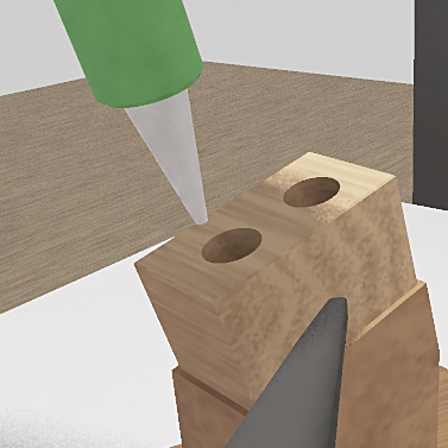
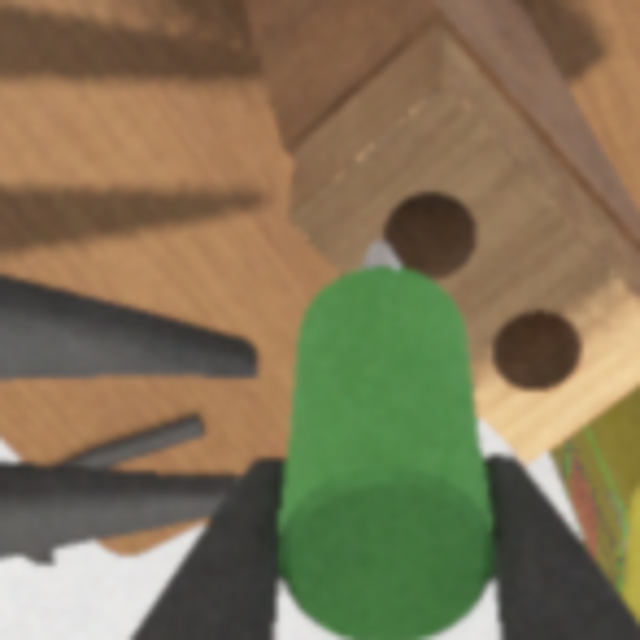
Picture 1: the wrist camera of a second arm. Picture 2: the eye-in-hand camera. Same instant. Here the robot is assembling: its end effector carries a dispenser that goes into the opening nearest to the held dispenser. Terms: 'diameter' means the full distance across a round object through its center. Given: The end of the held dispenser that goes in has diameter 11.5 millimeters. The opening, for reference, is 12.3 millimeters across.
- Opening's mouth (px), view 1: (231, 245)
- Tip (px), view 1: (201, 221)
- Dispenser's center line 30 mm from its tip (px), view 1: (142, 63)
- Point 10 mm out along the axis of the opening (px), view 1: (216, 201)
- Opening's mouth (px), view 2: (429, 236)
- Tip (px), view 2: (380, 249)
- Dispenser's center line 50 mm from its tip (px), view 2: (384, 449)
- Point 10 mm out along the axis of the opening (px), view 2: (432, 266)
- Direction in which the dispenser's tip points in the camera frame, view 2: [0.02, -0.50, 0.86]
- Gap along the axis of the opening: 10.0 mm
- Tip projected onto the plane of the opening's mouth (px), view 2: (379, 220)
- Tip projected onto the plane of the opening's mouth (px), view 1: (218, 265)

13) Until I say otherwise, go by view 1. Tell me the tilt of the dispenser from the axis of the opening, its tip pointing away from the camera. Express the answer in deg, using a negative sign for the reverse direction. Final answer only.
0

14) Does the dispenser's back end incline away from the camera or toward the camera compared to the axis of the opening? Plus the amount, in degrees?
0°

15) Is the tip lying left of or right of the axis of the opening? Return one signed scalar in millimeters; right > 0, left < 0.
-3.7

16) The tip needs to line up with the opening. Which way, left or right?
Right

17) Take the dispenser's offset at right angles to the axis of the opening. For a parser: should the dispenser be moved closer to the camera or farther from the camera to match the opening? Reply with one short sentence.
It should be moved farther from the camera.

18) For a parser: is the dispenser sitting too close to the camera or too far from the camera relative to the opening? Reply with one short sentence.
It is too close to the camera.

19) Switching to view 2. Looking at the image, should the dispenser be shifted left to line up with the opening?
No

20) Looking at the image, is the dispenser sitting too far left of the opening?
Yes
